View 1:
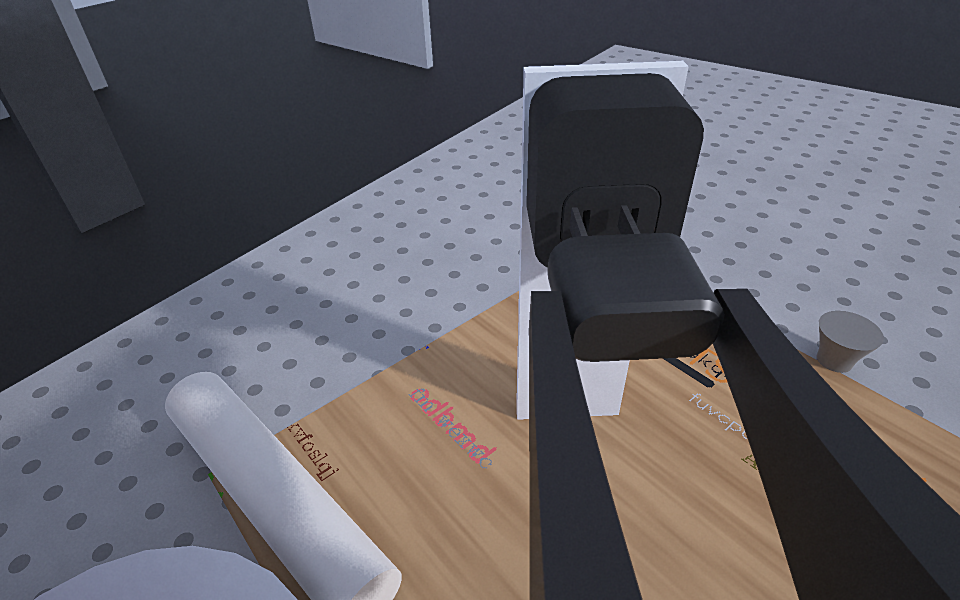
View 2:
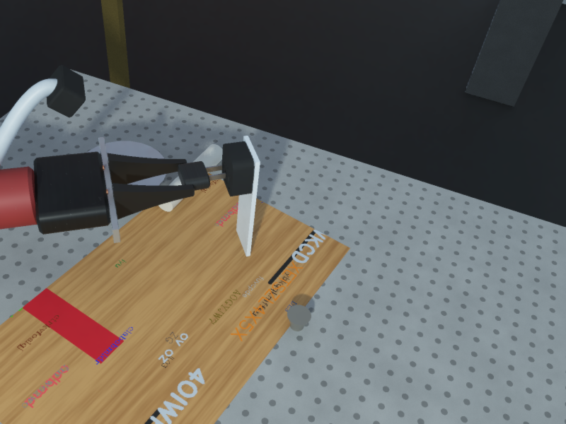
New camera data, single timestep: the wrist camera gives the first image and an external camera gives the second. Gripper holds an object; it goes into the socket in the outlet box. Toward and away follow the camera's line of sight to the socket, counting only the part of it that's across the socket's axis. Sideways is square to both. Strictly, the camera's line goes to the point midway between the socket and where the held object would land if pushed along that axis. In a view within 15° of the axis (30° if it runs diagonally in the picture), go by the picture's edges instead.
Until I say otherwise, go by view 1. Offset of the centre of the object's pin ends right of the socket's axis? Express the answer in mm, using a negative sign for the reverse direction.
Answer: -2.6
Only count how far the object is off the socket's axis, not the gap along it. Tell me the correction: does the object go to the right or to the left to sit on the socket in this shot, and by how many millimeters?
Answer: To the right, 2.6 millimeters
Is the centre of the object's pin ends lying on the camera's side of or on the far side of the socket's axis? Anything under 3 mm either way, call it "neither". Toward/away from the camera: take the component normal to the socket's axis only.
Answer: camera's side
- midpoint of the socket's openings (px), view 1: [609, 220]
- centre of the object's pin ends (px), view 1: [597, 216]
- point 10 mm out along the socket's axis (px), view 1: [618, 241]
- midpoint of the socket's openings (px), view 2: [226, 175]
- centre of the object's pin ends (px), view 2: [223, 171]
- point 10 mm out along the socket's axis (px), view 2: [217, 176]
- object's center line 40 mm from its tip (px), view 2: [185, 177]
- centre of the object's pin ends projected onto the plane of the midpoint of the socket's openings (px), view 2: [225, 171]
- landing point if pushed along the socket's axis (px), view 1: [596, 211]
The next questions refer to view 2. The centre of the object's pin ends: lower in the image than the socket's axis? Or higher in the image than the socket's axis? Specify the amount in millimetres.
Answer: higher, 4.7 mm
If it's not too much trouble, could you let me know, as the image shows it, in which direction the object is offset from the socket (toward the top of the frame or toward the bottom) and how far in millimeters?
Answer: Toward the top of the frame, 4.7 mm
